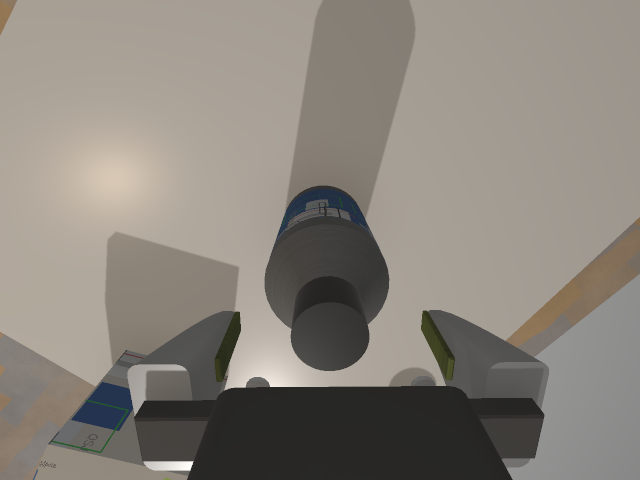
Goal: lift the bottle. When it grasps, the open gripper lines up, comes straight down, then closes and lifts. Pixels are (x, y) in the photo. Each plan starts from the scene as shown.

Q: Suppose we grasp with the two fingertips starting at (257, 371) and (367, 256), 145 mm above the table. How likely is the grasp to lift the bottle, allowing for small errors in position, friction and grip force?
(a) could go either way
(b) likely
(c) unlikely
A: a

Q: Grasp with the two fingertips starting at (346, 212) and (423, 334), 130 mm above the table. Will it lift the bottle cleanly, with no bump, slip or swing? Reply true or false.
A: false

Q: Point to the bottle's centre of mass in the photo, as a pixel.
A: (324, 253)
